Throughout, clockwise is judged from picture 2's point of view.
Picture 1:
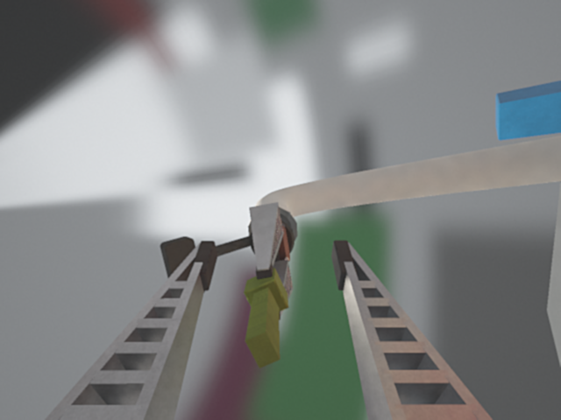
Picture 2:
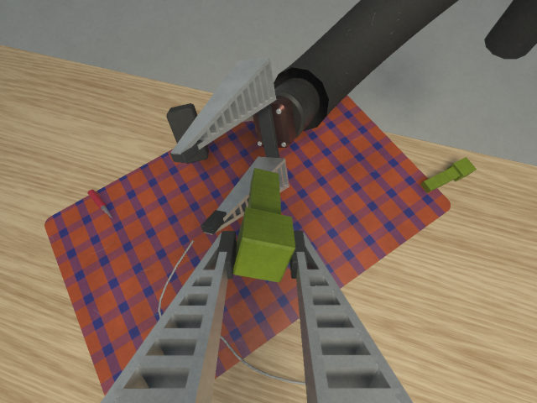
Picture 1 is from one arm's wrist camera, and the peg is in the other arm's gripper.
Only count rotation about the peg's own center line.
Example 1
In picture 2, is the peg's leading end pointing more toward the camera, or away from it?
Away
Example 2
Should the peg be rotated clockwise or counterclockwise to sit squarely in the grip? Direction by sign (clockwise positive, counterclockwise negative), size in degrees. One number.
-15.1
